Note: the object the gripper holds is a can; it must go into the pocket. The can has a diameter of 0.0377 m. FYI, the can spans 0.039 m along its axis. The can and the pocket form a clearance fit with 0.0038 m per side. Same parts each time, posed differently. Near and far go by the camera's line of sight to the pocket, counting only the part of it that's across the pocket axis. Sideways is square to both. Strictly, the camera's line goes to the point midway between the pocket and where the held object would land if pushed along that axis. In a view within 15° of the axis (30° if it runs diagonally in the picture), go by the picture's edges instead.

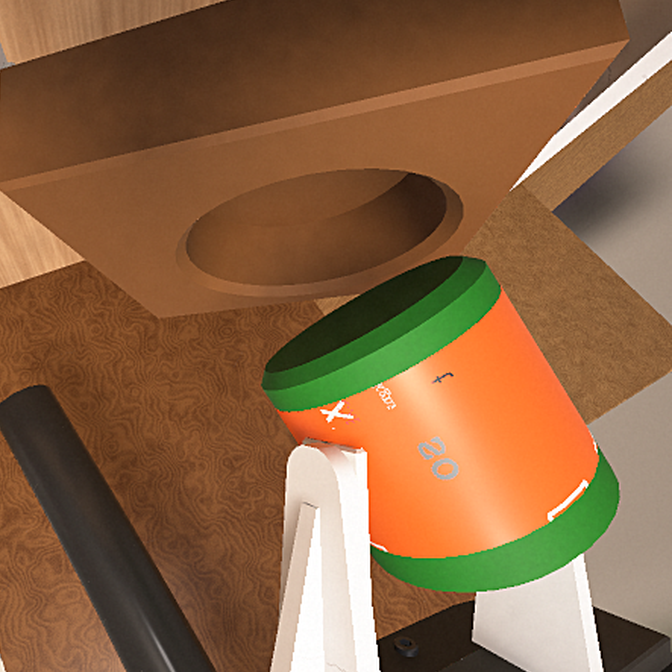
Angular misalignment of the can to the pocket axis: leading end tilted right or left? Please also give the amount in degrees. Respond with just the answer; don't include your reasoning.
25° left
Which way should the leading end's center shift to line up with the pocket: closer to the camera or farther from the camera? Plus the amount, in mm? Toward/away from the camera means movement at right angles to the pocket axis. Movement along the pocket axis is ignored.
5.3 mm farther

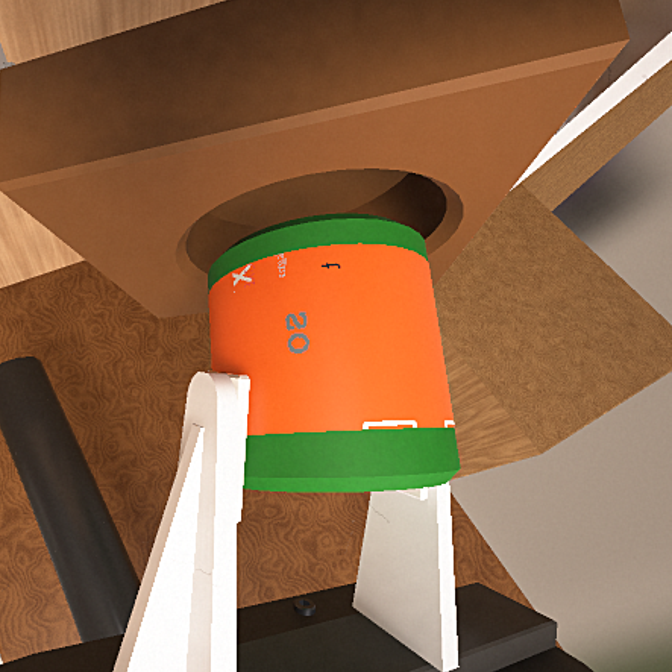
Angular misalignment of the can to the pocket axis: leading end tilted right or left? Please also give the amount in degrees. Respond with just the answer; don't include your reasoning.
0°
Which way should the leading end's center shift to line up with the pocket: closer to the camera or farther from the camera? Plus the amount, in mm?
0.0 mm

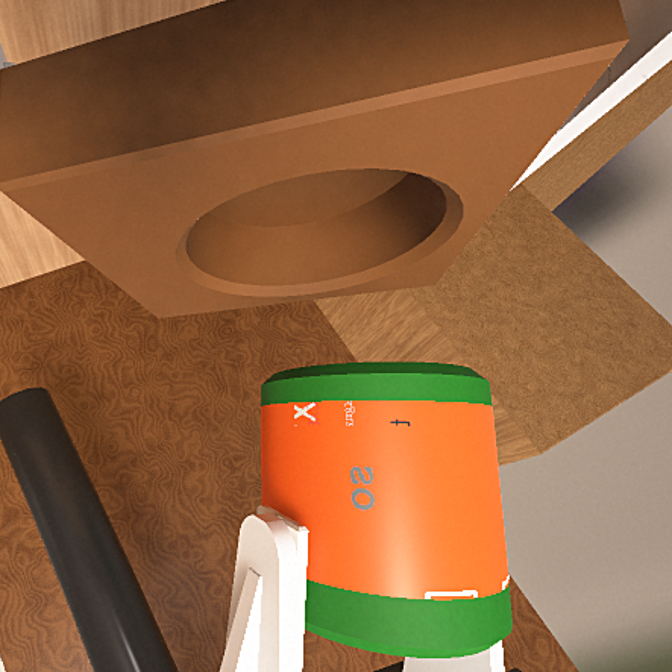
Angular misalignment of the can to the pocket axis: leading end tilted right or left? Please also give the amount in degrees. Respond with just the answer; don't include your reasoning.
4° right
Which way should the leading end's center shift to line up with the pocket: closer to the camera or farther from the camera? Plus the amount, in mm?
6.8 mm closer

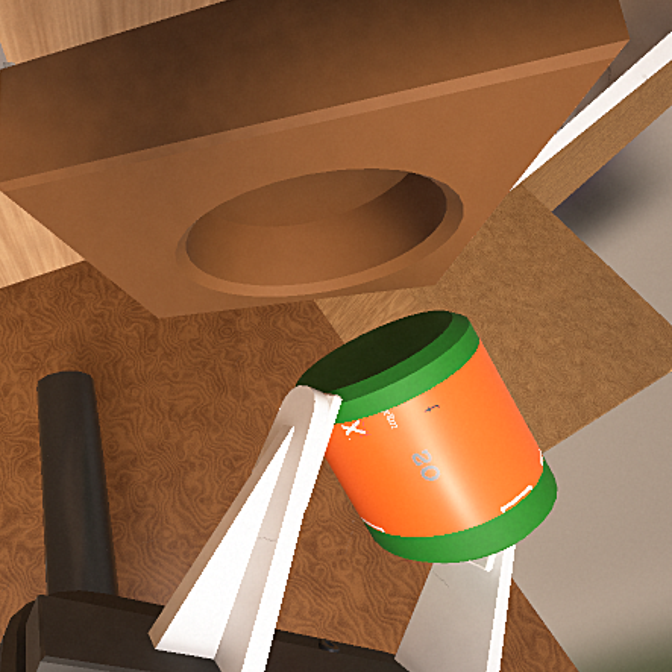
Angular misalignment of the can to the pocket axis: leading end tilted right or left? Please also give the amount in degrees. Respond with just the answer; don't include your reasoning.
22° left
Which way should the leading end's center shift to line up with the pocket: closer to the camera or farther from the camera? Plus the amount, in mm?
18.8 mm closer

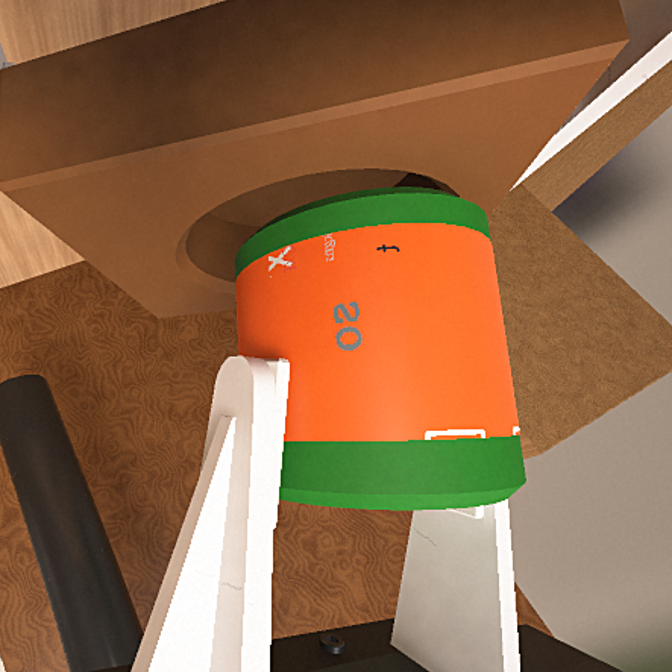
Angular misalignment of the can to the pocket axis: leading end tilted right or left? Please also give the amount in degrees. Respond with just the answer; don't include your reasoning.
1° right
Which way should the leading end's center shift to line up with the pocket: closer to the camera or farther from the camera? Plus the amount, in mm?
6.8 mm farther

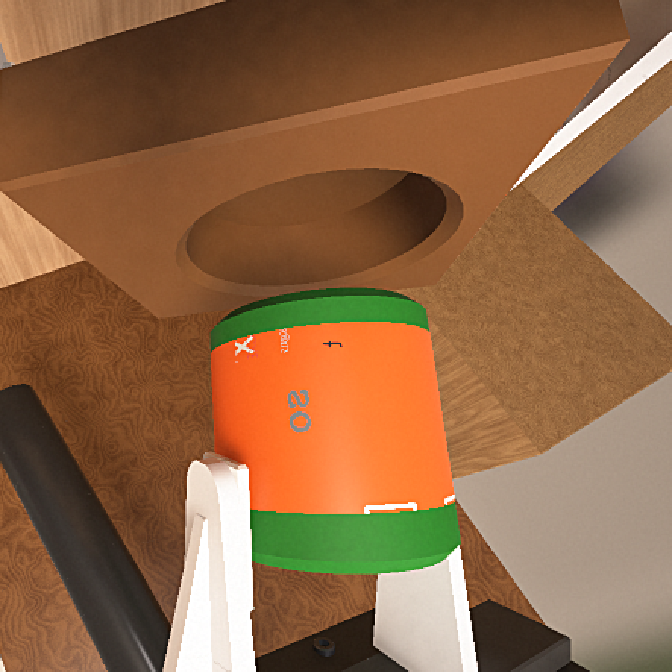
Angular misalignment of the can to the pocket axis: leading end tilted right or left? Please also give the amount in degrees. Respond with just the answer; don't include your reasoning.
0°
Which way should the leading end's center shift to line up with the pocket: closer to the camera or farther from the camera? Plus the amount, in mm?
2.5 mm closer
